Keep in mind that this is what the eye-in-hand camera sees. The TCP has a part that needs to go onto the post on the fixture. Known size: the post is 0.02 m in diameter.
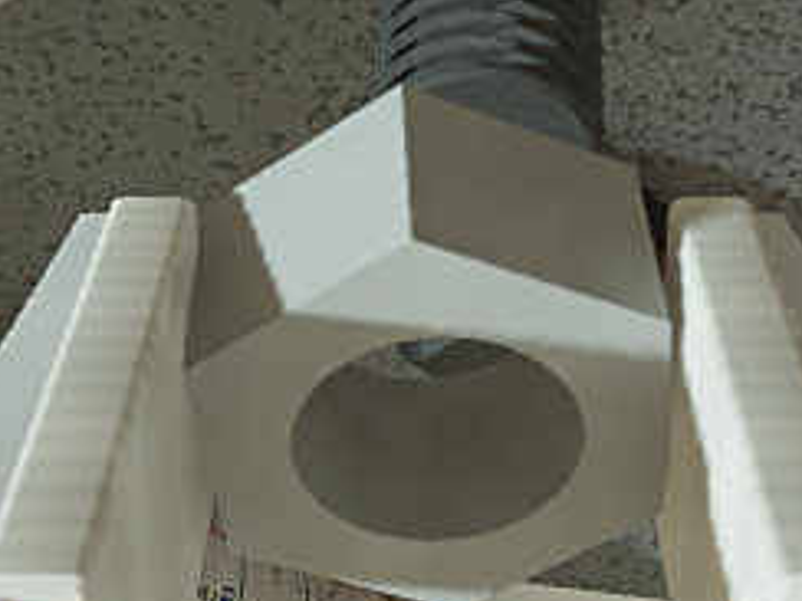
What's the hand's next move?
Swing the part's rear end 5 degrees left and 6 degrees away from the camera, pivoting on its leading end. Move the part 4 mm right. Then push it straight on.
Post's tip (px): (482, 164)
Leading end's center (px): (426, 283)
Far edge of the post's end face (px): (477, 241)
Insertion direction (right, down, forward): [0.04, -0.76, 0.65]
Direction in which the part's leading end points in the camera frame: [-0.05, -0.68, 0.73]
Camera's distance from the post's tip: 14.0 cm
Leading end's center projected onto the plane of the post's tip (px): (434, 164)
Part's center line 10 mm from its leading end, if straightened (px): (420, 384)
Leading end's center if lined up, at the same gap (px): (478, 282)
